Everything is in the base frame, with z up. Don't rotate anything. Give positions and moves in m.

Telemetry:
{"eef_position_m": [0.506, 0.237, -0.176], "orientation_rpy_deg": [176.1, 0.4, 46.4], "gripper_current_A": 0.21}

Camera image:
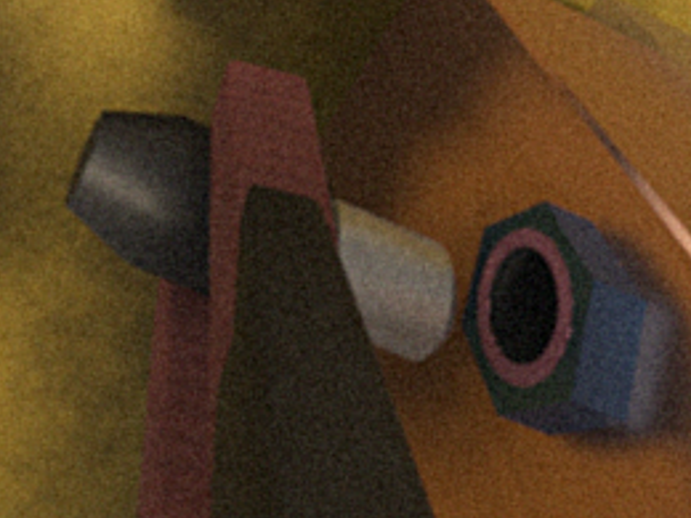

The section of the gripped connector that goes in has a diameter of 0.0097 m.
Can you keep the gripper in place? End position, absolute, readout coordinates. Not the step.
[0.506, 0.237, -0.176]
